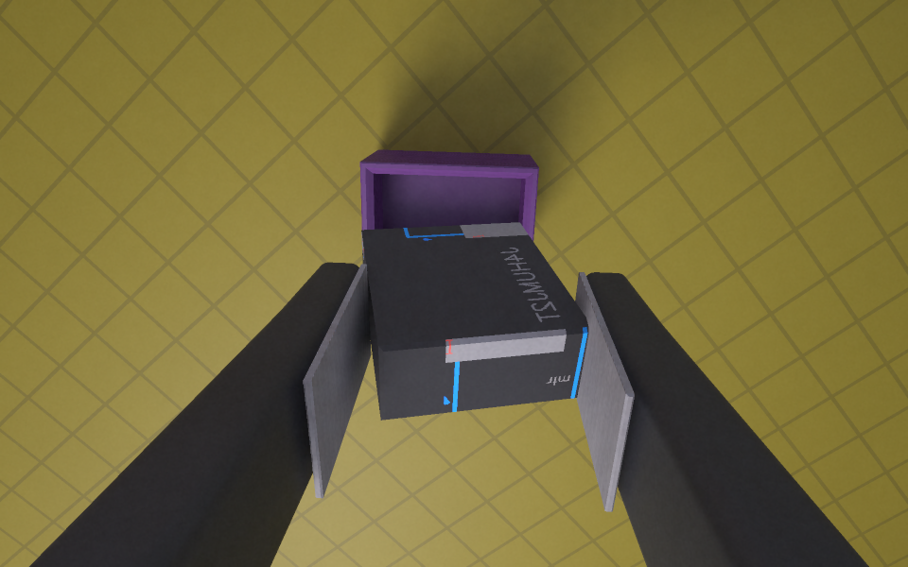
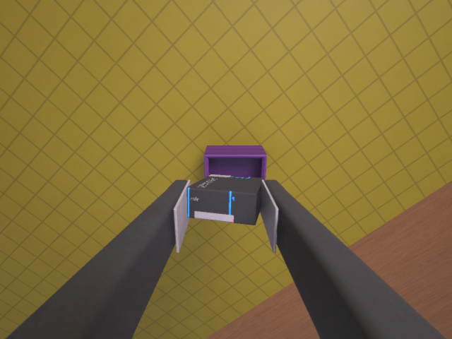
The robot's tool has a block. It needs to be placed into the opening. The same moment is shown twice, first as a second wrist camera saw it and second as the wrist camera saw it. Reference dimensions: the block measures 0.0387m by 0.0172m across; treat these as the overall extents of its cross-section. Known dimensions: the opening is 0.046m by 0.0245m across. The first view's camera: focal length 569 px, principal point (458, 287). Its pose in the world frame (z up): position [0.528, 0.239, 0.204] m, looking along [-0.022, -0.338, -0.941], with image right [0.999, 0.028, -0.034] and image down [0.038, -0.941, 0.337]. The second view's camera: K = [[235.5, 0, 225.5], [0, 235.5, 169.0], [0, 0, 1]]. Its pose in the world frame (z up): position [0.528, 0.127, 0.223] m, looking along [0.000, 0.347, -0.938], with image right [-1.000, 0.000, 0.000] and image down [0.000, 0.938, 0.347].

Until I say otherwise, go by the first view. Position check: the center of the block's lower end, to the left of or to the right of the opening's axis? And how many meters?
right, 0.0001 m

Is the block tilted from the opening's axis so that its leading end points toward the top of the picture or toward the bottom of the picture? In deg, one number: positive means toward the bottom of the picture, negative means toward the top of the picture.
-12

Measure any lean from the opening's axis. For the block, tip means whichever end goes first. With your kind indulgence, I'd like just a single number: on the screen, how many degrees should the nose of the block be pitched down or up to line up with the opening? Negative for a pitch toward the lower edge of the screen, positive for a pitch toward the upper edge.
-12°

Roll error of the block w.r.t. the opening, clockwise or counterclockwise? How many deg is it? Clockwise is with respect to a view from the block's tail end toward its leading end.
0°

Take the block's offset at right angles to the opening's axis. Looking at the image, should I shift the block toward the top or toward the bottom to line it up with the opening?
Shift it toward the top of the image.

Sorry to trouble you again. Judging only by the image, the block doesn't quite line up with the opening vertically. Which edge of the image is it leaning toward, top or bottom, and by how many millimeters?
Bottom, 2.0 mm

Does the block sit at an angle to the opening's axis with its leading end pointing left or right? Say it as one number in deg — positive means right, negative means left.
-14

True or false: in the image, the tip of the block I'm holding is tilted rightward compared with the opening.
False

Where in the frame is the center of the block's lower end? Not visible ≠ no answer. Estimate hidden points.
(441, 256)

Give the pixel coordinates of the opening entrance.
(448, 217)

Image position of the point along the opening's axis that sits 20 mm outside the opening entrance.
(444, 233)

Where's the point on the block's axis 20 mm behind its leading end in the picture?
(457, 298)

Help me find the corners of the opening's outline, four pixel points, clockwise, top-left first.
(372, 174), (526, 179), (520, 258), (374, 253)

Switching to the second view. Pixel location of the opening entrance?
(235, 172)

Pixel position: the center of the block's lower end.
(236, 187)

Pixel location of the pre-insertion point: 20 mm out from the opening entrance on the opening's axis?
(236, 182)

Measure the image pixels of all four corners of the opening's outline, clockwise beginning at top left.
(208, 159), (262, 159), (261, 185), (209, 185)

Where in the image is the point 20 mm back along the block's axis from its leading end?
(230, 194)

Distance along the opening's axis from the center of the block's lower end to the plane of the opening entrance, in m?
0.0348 m

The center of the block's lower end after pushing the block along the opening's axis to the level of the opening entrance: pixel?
(235, 170)

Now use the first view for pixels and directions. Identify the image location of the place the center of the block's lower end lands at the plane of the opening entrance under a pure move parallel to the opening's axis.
(448, 223)

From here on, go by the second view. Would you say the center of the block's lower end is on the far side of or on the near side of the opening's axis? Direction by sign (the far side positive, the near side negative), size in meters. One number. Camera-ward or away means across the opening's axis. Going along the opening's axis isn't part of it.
-0.0020

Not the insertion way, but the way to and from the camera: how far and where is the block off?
2.0 mm too close to the camera
